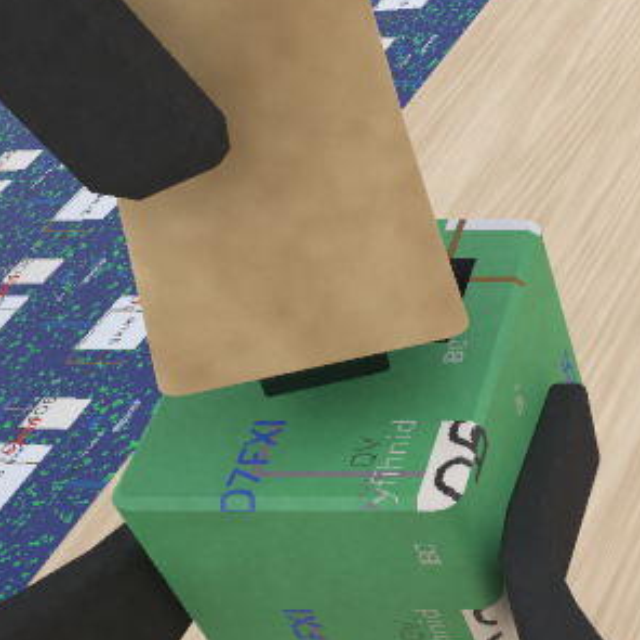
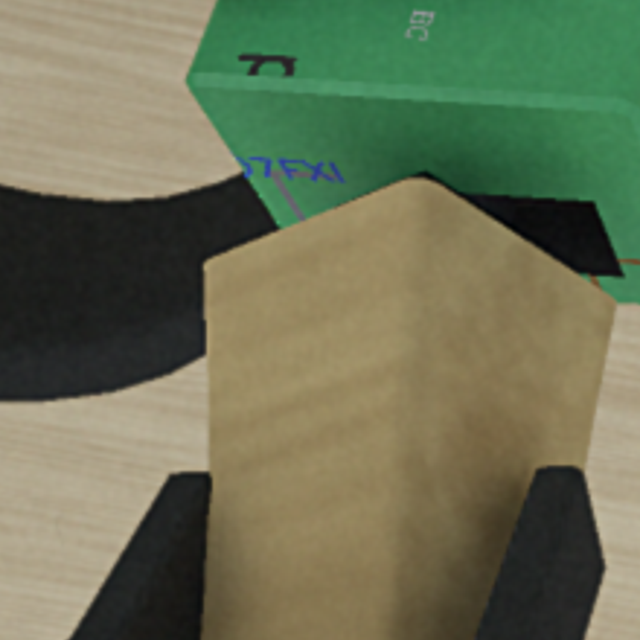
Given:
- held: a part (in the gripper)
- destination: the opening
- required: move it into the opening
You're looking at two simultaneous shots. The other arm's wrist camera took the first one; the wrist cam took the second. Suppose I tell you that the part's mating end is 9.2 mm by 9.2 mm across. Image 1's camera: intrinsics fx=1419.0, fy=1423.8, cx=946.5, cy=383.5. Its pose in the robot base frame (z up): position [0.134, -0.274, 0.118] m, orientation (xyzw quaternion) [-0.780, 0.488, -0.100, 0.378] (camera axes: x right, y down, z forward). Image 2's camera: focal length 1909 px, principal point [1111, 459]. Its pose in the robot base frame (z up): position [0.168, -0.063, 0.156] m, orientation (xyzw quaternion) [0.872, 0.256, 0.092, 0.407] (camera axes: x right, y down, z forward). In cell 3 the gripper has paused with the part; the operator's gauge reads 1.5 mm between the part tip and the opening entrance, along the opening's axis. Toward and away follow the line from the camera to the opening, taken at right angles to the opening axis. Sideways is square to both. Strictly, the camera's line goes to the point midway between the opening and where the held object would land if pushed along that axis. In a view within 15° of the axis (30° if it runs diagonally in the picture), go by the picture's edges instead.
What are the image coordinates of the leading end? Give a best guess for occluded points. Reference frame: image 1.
[321, 353]

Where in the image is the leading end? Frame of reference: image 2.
[423, 215]

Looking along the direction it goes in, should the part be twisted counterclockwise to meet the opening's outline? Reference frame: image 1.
No.

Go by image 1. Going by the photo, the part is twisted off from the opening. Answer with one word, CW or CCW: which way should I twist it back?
CW

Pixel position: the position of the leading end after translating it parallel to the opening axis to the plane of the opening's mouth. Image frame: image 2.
[428, 199]

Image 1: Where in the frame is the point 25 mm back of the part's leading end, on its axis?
[242, 62]

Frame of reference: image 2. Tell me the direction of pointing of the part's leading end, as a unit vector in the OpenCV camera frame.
[-0.08, -0.90, 0.43]

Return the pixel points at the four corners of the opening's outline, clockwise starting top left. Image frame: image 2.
[459, 192], [594, 201], [625, 277], [498, 269]

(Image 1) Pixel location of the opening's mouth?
[402, 299]

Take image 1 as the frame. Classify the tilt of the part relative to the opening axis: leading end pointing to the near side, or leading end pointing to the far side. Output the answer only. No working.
near side

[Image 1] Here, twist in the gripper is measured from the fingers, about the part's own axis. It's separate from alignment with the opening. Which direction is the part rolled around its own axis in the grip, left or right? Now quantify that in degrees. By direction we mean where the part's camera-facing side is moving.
right, 26°

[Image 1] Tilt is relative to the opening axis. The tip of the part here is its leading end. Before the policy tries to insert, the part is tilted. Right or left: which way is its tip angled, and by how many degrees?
Left, 7 degrees

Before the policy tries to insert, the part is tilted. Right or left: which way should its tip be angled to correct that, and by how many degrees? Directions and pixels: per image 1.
Right, 7 degrees

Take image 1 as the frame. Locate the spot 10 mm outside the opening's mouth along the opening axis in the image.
[367, 207]

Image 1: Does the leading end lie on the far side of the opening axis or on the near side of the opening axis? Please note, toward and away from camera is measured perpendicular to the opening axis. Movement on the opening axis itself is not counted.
near side

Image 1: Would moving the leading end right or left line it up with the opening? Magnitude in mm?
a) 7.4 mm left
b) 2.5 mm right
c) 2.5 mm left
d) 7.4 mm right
d

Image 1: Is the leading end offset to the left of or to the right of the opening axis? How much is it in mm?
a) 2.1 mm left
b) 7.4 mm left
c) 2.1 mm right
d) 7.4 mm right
b

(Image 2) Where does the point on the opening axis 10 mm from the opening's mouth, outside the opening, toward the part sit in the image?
[515, 346]

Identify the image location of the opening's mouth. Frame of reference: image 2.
[545, 236]

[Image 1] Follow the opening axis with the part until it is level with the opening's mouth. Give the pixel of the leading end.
[327, 366]
